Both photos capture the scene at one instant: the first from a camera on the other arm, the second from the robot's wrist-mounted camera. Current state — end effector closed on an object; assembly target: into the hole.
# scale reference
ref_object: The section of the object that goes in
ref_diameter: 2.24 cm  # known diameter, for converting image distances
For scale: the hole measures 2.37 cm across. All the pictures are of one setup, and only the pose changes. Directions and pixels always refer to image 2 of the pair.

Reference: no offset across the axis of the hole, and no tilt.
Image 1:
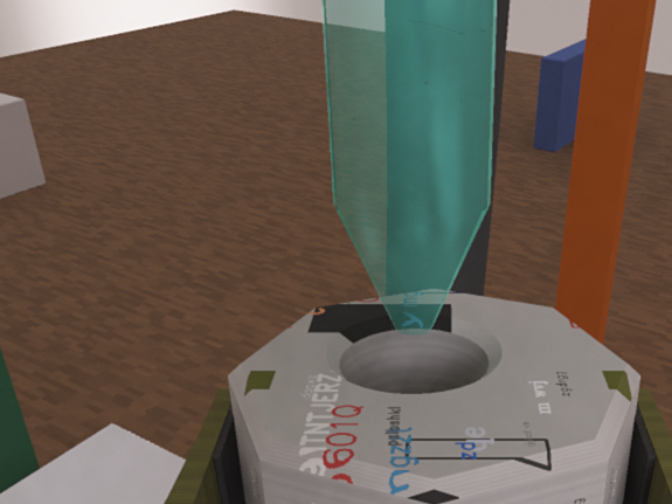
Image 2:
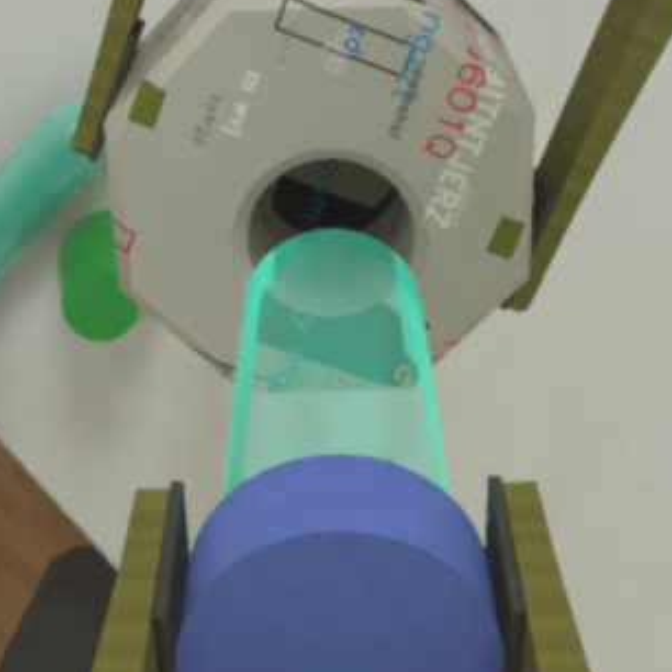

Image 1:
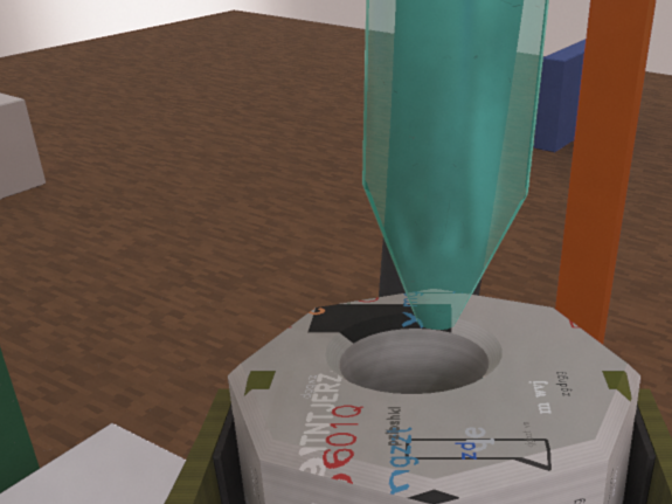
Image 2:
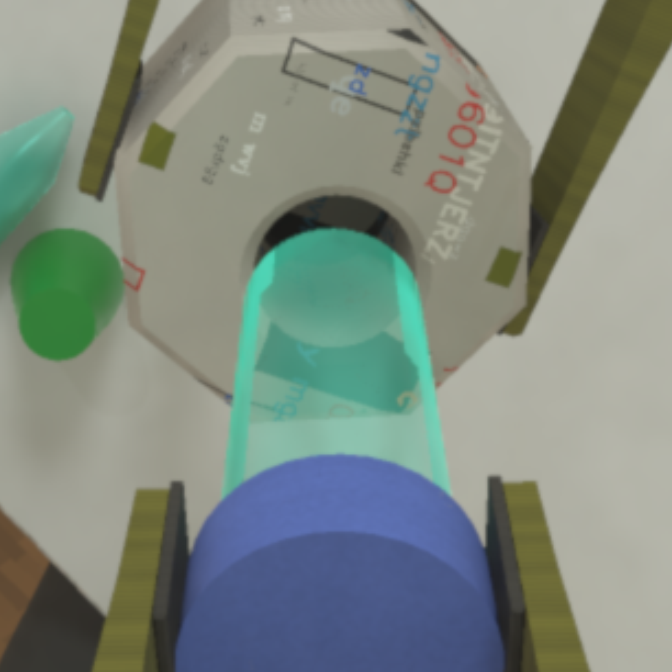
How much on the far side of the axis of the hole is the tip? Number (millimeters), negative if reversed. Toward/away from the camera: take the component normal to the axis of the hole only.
-7

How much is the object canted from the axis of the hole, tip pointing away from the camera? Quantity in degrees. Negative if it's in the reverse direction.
0.7

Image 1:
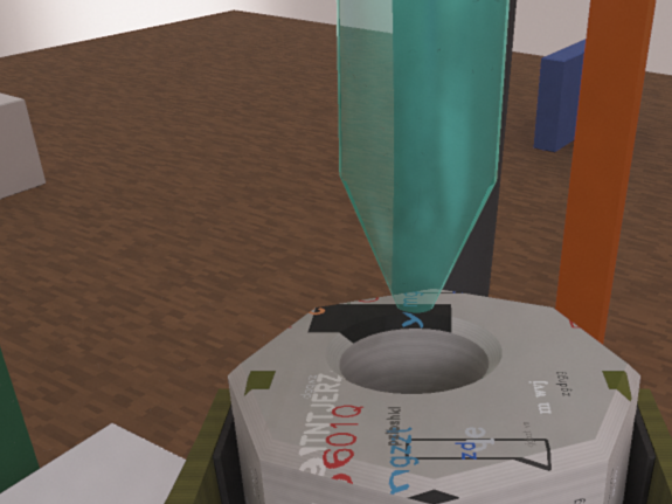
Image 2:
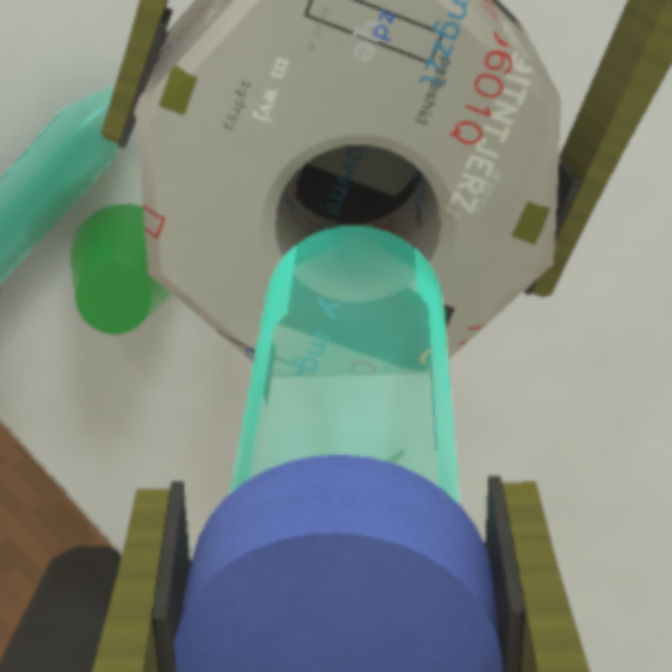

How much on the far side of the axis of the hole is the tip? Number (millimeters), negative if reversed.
0

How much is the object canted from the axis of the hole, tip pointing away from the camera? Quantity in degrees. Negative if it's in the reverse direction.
-0.2

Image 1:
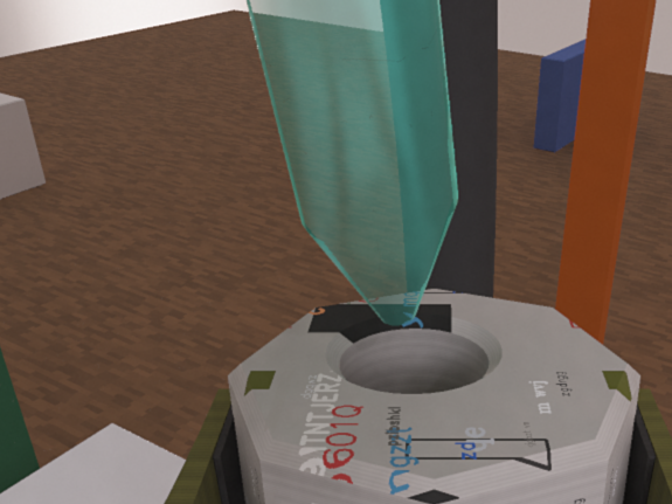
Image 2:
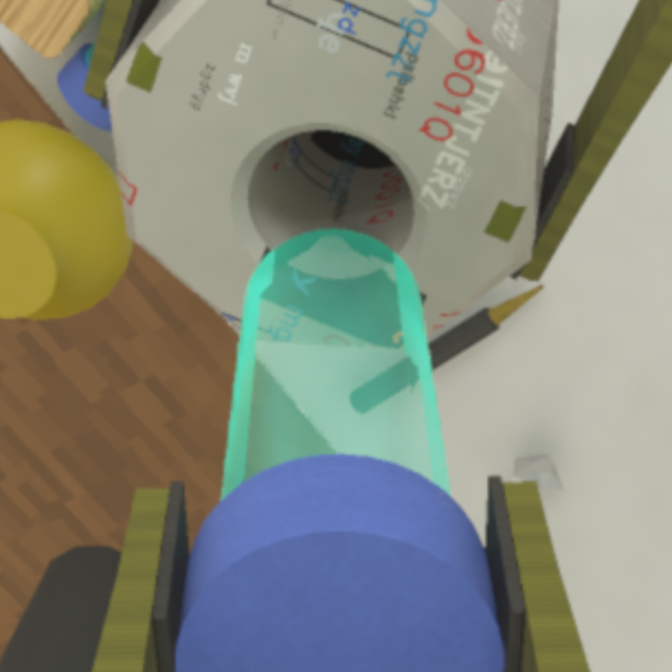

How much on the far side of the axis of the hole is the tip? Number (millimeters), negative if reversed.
3

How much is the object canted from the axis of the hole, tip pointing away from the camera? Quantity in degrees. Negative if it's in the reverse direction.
13.6
